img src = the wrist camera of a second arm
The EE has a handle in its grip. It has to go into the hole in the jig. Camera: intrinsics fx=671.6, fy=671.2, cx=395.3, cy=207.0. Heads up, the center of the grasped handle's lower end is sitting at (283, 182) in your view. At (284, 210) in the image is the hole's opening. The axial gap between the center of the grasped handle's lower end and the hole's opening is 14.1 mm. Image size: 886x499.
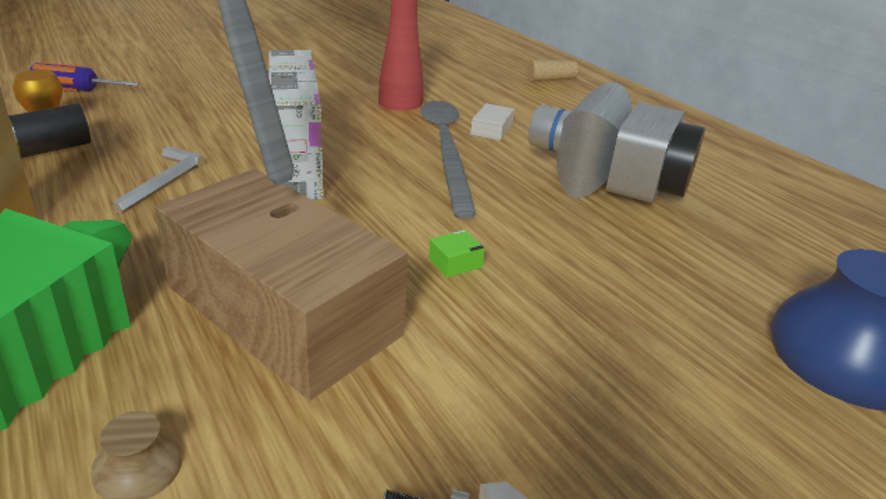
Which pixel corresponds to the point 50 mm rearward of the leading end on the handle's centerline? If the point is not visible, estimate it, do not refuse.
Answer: (249, 62)
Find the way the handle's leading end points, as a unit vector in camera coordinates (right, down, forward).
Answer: [0.22, 0.93, 0.30]
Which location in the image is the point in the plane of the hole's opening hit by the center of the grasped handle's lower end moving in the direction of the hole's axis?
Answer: (285, 211)
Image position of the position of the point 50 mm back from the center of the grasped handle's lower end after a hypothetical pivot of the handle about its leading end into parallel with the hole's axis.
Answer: (276, 65)
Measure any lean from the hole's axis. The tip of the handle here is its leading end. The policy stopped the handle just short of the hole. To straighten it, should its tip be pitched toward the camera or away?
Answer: Its tip should be pitched away from the camera.
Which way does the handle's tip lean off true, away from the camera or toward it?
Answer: Toward
